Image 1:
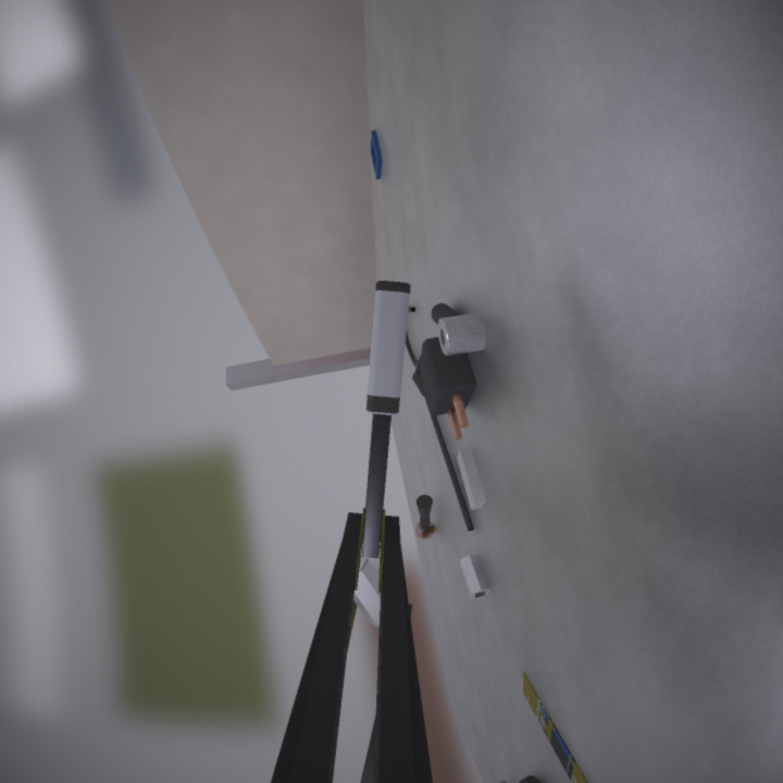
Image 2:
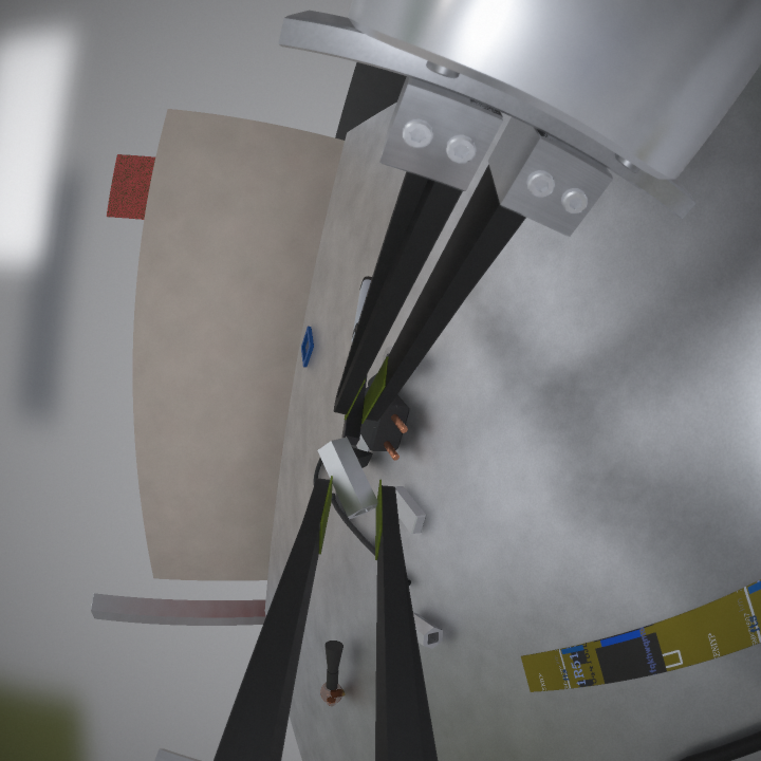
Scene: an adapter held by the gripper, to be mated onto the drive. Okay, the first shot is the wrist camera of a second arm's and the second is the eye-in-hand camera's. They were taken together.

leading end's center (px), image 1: [351, 566]
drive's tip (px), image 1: [370, 553]
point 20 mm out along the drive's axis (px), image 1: [367, 595]
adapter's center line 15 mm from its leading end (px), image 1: [370, 594]
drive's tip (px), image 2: [350, 440]
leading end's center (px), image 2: [333, 446]
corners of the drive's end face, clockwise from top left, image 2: [344, 435], [360, 438], [356, 445], [340, 442]
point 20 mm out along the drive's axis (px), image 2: [344, 487]
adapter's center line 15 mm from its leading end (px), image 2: [349, 480]
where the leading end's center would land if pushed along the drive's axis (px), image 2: [335, 434]
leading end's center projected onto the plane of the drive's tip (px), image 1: [352, 555]
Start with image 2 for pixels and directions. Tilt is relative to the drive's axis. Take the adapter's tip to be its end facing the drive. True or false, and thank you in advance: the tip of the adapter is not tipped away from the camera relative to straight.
True
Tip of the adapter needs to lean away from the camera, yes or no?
Yes
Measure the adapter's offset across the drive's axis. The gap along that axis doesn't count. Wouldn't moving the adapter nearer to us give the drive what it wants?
No
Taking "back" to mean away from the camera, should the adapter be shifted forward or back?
back
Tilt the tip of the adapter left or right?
Right
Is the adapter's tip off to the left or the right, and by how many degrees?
The left, 31°
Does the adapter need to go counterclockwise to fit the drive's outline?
Yes
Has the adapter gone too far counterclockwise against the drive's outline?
No
